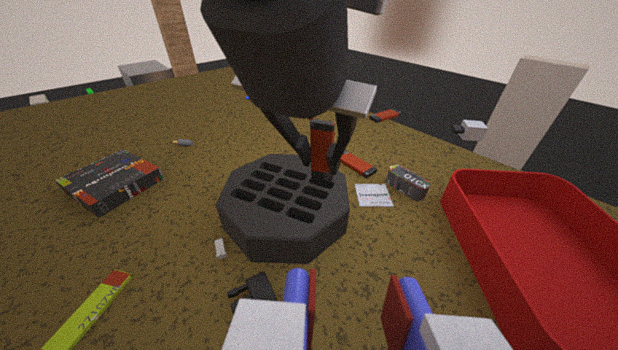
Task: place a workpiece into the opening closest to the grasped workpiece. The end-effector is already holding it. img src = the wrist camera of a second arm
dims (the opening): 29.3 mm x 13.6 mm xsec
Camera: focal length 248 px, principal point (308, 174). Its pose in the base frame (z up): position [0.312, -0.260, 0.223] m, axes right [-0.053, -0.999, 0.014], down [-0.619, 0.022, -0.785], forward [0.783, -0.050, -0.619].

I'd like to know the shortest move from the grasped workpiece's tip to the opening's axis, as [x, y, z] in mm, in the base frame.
[2.2, 0.0, 0.0]

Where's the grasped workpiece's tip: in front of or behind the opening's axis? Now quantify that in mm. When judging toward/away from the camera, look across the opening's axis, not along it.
2.1 mm in front

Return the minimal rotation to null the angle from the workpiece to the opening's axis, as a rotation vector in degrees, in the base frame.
[2, -4, 0]

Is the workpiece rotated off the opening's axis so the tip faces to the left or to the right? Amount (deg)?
3° right

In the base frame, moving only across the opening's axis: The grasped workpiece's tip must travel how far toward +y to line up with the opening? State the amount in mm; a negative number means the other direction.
0.0

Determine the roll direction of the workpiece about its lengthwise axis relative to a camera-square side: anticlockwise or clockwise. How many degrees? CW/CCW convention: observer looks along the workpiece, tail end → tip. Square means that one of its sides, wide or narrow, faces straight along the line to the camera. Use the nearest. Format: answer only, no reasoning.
22° clockwise

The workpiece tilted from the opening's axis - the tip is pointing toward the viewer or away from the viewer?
toward

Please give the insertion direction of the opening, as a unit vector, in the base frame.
[0.00, 0.00, -1.00]
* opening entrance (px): (321, 182)
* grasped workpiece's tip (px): (321, 178)
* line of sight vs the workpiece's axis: 54°
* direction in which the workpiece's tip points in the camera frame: [0.03, 0.82, 0.57]
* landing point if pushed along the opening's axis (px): (321, 183)
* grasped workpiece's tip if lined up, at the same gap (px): (321, 177)
